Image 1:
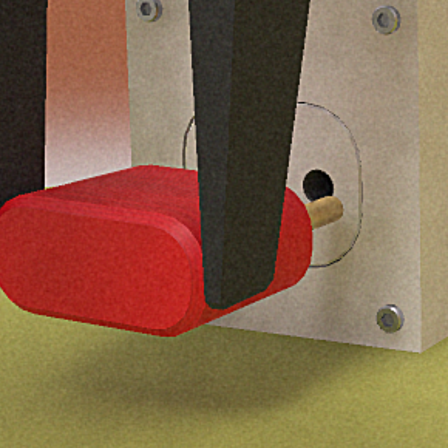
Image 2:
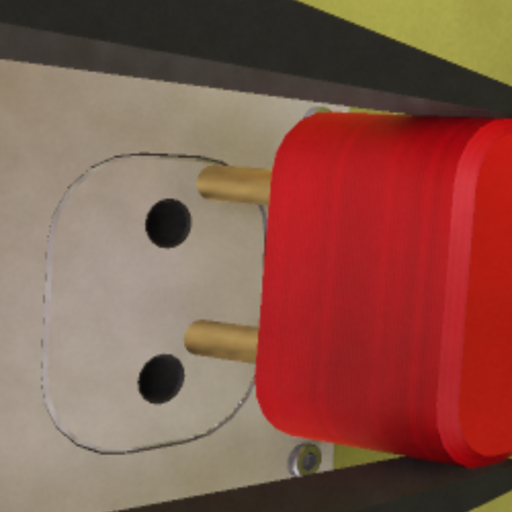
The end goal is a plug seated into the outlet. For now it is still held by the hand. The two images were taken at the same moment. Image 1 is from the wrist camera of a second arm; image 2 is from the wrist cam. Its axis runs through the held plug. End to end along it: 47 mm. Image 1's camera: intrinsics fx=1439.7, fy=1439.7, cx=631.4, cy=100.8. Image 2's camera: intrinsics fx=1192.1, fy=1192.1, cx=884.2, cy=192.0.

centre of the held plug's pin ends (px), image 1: (285, 201)
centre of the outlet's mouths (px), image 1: (270, 182)
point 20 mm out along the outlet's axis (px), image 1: (198, 206)
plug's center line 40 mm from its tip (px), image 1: (123, 255)
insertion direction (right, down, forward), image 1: [0.34, -0.13, 0.93]
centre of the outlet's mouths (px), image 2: (165, 301)
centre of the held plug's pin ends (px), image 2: (203, 259)
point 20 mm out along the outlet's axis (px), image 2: (286, 313)
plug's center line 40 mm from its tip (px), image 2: (460, 287)
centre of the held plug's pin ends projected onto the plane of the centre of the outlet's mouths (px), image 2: (183, 258)
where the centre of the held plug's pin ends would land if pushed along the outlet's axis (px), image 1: (296, 197)
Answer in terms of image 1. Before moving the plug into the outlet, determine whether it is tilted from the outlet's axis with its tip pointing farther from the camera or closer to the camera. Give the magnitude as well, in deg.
closer, 1°
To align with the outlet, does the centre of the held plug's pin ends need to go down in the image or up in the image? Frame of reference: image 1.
up
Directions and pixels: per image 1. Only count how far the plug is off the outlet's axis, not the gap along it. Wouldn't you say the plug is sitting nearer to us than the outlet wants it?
Yes
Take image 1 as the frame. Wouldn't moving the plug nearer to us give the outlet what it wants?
No
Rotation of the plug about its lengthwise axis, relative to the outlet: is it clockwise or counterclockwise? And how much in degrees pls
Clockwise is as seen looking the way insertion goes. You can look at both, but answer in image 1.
clockwise, 1°
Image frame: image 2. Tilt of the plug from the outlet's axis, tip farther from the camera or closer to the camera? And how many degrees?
0°
